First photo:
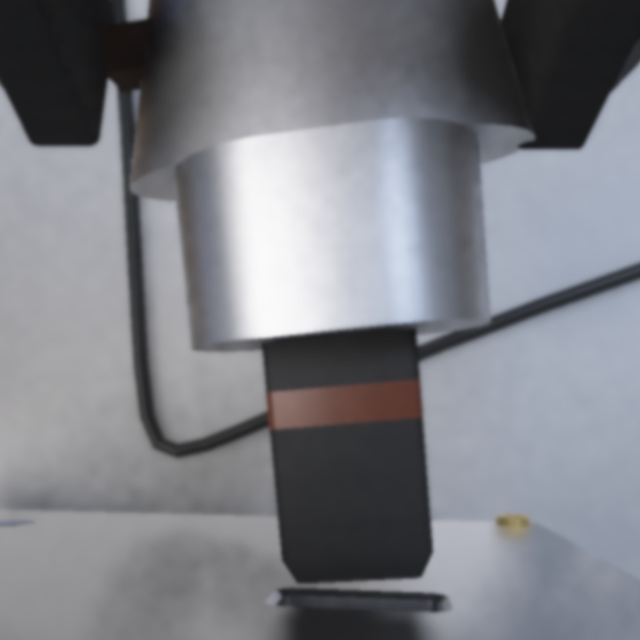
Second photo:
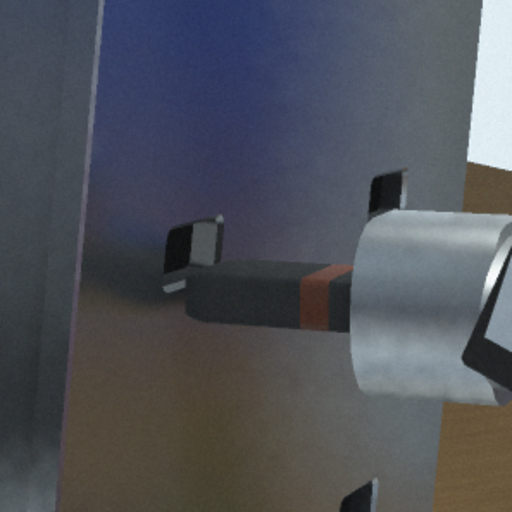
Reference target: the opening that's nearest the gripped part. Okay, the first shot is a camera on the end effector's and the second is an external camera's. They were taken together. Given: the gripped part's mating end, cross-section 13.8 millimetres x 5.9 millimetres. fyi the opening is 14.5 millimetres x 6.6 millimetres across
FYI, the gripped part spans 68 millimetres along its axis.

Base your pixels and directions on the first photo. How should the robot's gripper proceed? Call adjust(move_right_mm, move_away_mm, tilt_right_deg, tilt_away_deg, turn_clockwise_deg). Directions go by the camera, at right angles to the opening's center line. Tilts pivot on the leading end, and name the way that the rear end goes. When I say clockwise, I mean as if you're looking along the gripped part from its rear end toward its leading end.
adjust(-0.1, -4.1, 5, 5, -1)
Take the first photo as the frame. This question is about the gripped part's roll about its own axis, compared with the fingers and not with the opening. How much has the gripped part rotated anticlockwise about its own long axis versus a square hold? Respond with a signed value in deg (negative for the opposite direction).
-8
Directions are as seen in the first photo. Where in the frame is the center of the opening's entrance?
(359, 598)
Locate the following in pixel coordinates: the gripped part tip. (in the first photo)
(360, 573)
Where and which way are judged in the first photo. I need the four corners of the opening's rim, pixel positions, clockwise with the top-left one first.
(283, 588), (441, 594), (445, 611), (270, 604)
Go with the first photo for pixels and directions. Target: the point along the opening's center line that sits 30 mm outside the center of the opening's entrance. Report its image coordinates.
(363, 256)
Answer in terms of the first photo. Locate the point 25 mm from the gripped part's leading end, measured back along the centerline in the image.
(337, 304)
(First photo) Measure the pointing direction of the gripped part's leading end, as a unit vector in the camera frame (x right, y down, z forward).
[0.09, 0.99, 0.08]
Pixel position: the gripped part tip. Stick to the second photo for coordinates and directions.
(202, 288)
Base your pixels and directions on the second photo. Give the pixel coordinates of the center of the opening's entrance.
(194, 252)
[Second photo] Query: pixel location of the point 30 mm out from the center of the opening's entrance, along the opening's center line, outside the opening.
(434, 296)
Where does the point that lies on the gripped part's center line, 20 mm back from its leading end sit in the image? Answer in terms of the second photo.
(366, 299)
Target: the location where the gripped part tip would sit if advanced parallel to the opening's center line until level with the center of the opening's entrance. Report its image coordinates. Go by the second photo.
(191, 286)
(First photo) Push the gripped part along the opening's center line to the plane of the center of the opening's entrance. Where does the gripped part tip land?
(359, 589)
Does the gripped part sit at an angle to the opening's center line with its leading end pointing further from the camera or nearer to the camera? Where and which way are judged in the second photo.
Nearer
